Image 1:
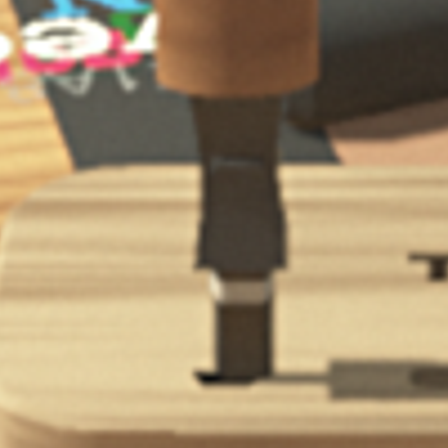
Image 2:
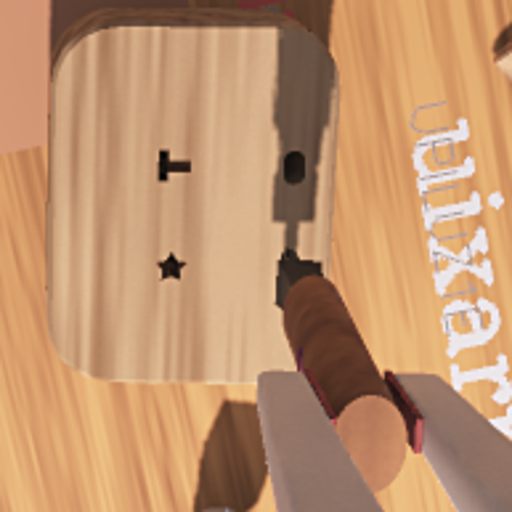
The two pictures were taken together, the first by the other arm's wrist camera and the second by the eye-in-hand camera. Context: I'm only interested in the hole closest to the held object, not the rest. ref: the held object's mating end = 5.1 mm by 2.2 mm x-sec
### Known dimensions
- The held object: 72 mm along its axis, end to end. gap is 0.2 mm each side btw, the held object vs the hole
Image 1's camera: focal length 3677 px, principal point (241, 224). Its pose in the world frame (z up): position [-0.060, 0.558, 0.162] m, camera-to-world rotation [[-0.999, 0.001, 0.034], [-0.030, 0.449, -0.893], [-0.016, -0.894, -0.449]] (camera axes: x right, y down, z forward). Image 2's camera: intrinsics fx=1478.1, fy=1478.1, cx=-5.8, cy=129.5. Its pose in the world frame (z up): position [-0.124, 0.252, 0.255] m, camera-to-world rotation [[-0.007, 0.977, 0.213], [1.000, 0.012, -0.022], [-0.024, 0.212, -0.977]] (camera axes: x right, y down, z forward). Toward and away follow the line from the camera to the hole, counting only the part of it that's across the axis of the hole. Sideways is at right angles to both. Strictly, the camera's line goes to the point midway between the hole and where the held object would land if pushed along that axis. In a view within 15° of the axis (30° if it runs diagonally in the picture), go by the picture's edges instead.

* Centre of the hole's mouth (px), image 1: (227, 377)
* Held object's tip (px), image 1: (244, 375)
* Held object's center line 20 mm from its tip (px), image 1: (239, 149)
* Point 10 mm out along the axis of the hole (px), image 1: (225, 268)
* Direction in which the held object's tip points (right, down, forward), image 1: [0.02, 0.91, 0.41]
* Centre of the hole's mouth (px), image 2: (289, 269)
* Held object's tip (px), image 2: (289, 261)
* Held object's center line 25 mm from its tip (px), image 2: (311, 312)
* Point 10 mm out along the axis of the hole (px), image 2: (299, 288)
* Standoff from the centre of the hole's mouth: 0.2 mm
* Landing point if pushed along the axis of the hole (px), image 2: (289, 261)
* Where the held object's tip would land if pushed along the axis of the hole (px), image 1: (244, 377)

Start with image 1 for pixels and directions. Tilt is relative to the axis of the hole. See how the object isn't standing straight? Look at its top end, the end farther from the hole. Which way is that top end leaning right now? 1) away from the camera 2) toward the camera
1

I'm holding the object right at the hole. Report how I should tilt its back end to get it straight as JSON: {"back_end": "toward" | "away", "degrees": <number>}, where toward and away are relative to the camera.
{"back_end": "toward", "degrees": 2}

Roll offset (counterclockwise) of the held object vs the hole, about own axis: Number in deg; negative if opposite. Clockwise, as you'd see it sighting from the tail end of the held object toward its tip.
0

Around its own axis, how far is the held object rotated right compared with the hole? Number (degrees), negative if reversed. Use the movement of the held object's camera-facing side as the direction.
0

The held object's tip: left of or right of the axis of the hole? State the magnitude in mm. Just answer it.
1.4 mm right
